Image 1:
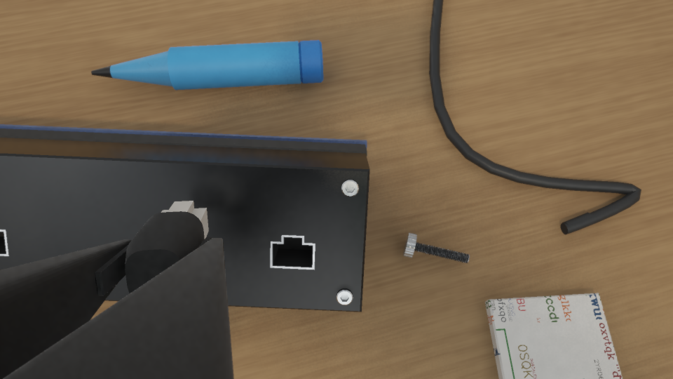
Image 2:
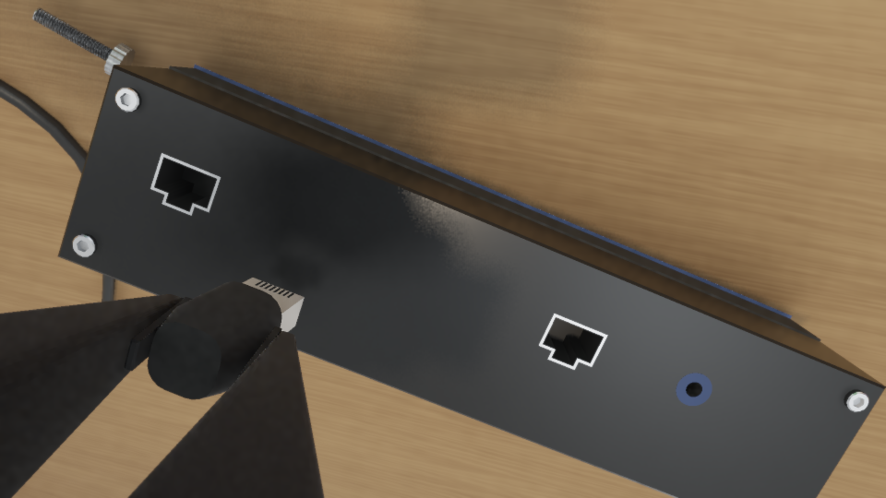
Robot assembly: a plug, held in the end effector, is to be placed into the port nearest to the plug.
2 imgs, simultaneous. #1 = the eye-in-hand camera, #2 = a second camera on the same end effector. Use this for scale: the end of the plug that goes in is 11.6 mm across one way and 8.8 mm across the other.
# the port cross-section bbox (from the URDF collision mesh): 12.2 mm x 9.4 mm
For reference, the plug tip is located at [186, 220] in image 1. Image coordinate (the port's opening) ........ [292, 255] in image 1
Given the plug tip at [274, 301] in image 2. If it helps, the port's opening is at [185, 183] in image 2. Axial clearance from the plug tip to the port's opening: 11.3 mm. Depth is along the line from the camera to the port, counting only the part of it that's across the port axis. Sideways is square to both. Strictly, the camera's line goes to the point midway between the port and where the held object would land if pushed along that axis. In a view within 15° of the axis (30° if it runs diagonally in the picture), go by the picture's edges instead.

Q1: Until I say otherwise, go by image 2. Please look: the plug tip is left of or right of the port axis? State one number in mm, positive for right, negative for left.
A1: 20.9

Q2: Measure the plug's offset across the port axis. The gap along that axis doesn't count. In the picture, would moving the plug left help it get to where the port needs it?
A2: Yes

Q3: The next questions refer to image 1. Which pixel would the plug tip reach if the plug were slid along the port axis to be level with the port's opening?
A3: [197, 209]

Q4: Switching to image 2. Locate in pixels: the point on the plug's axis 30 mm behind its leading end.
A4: [205, 347]

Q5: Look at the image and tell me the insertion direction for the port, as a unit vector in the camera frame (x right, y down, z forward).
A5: [0.01, -0.23, 0.97]

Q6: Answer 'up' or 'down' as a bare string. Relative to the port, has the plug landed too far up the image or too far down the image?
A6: down

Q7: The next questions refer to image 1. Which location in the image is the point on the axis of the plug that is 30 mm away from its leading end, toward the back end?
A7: [162, 263]

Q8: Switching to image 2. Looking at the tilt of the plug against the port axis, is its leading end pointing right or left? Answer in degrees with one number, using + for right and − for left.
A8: 6.6

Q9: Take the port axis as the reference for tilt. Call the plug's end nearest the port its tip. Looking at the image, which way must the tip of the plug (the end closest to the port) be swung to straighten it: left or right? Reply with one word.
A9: left

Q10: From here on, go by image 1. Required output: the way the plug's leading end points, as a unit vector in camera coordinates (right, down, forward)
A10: [-0.12, -0.25, 0.96]

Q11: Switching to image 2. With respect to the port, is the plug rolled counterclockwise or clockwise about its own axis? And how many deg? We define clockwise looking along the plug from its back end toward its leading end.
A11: Counterclockwise, 3.5°

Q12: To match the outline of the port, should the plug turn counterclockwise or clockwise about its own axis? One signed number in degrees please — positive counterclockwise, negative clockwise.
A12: -3.5

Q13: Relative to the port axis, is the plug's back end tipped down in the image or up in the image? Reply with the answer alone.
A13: Up

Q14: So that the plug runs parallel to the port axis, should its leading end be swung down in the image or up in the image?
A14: Up

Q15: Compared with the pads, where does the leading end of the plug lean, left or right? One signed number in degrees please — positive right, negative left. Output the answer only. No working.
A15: 7.4

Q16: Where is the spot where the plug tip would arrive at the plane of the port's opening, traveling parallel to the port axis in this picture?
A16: [287, 285]

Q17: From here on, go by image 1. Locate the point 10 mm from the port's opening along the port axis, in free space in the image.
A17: [289, 268]
